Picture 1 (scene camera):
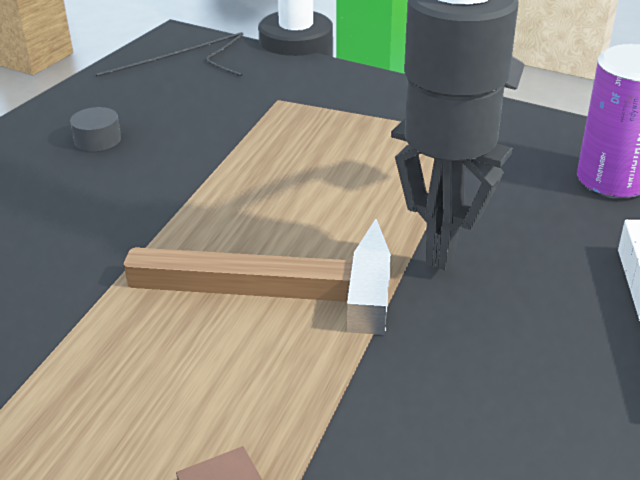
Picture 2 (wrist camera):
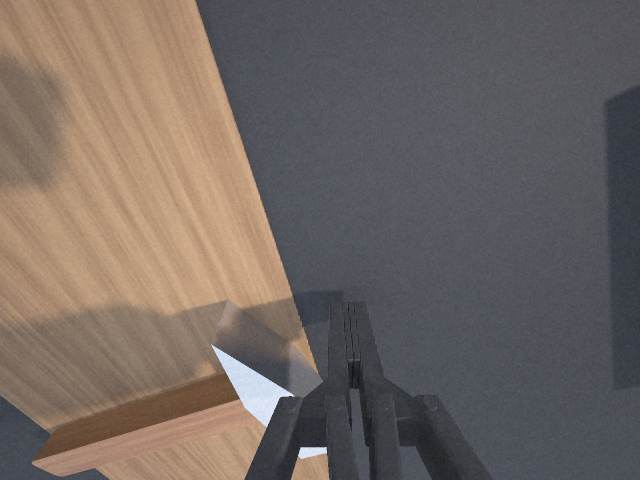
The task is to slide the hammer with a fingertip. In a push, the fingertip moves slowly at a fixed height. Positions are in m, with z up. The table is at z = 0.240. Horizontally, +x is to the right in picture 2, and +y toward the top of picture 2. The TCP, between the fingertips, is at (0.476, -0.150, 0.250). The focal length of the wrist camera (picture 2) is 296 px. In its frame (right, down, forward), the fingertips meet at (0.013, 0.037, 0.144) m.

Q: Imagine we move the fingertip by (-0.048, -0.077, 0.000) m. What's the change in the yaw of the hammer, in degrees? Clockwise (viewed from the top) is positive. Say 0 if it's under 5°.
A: 0
